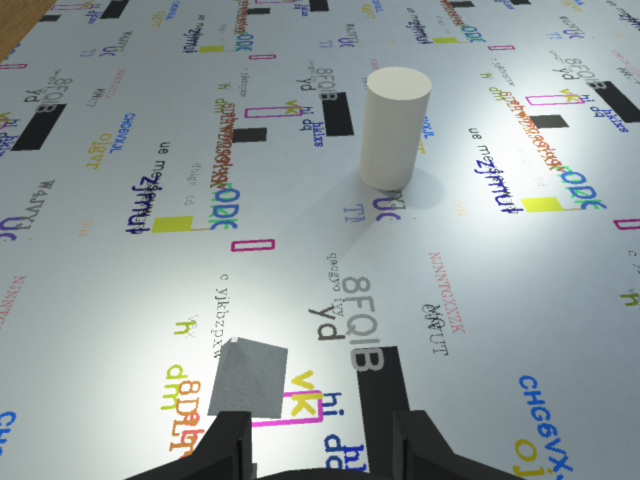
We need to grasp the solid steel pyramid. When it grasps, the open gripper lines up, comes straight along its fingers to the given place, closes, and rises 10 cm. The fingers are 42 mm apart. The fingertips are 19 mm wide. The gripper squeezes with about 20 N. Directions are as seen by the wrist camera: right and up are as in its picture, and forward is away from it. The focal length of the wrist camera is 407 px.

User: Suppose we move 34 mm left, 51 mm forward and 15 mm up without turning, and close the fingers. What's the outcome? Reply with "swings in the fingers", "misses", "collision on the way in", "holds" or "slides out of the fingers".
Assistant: holds

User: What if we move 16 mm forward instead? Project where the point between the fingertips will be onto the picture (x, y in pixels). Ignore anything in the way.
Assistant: [322, 418]
